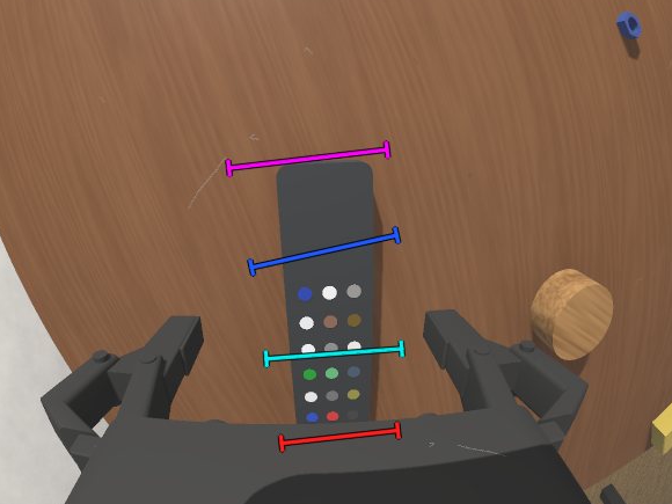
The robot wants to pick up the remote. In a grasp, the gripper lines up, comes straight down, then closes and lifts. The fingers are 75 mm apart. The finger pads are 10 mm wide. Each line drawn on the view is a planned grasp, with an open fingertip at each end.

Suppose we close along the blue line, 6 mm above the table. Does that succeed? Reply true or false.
true
